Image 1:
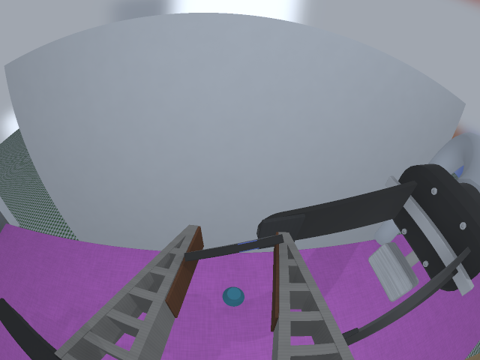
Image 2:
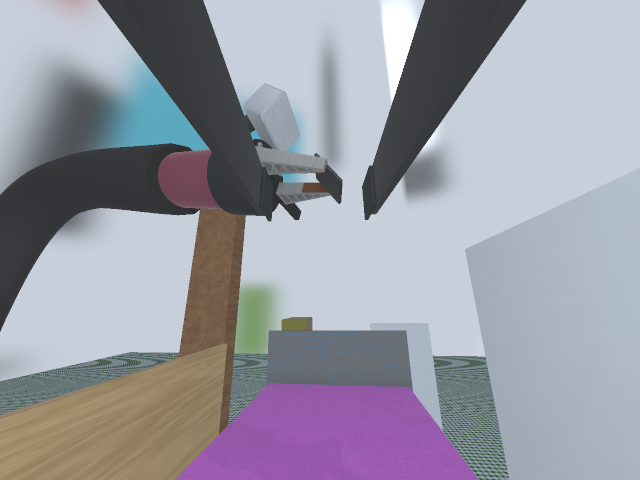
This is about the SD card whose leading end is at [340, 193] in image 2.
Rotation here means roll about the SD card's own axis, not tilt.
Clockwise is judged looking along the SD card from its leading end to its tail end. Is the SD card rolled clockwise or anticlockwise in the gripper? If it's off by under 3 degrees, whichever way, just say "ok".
Clockwise
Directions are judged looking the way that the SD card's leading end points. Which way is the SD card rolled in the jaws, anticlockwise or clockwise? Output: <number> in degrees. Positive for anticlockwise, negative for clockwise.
+16
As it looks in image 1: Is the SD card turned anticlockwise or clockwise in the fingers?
Anticlockwise
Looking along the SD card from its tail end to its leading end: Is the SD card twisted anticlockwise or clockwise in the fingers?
Anticlockwise
